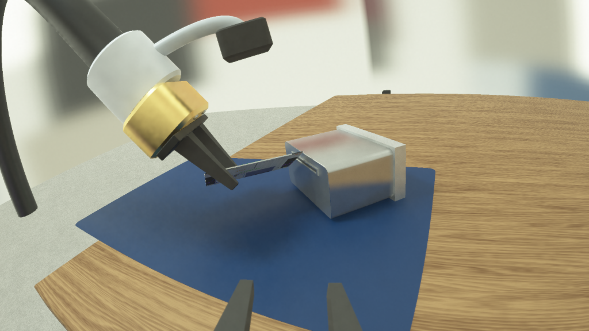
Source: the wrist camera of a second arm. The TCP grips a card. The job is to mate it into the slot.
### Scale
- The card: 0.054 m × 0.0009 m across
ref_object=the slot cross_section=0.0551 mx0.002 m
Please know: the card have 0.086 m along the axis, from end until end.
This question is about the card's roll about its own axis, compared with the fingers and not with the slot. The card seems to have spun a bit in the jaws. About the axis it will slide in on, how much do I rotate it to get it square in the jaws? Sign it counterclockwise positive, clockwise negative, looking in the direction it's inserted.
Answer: -29°
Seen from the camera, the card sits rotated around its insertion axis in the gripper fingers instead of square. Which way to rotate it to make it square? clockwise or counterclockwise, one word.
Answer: clockwise
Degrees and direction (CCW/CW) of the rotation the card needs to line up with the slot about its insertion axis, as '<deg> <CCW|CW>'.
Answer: 32 CW
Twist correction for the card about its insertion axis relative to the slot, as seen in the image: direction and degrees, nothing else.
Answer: clockwise 32°
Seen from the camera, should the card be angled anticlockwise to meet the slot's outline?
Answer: No
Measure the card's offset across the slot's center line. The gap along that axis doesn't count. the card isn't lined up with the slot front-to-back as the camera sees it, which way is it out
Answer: back, away from the camera
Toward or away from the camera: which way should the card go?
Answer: Toward the camera
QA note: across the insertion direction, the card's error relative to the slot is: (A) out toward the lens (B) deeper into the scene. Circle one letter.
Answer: B
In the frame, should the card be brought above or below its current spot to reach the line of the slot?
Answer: Below
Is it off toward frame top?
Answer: Yes
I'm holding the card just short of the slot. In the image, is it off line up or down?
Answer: up
